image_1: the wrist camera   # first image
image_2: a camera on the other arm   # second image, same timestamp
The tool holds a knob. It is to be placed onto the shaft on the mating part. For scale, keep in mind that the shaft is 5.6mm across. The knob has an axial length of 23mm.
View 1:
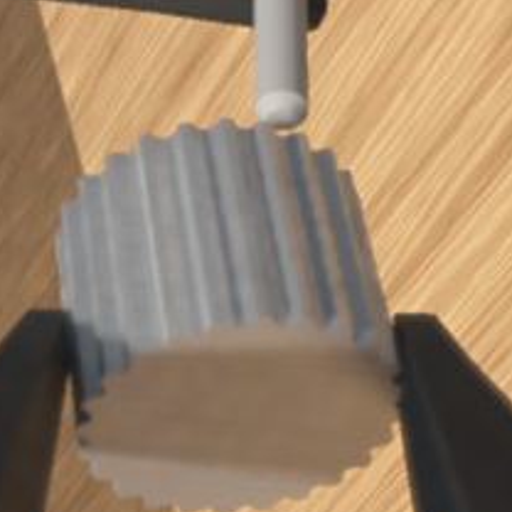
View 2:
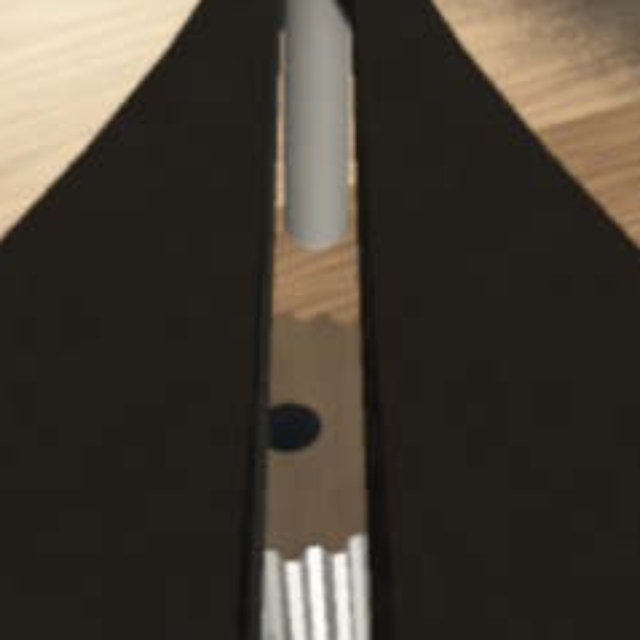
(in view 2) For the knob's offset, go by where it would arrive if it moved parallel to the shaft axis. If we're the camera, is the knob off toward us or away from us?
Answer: toward us
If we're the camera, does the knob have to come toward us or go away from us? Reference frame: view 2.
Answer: away from us
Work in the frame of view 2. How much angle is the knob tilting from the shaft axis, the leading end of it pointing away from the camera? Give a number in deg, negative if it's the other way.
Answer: -7.8
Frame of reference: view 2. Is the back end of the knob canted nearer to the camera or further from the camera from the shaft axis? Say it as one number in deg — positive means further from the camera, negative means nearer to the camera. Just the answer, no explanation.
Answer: +7.8
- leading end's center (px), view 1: (209,229)
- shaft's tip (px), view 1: (282,119)
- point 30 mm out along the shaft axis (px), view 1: (285,352)
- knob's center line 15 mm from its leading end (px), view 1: (230,351)
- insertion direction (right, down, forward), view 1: [0.01, -0.79, 0.62]
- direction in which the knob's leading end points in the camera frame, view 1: [-0.13, -0.78, 0.61]
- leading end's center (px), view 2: (288,427)
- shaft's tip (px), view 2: (315,238)
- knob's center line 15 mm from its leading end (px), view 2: (297,545)
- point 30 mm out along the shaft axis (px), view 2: (315,511)
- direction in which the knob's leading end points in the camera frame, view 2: [-0.05, -0.85, -0.53]
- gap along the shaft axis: 15.0 mm
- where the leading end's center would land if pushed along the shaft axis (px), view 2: (287,281)
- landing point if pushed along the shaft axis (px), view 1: (211,119)
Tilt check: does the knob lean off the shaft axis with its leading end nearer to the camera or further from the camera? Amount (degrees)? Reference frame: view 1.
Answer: 0.0 degrees
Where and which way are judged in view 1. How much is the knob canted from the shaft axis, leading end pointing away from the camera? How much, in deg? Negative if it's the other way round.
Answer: 0.0
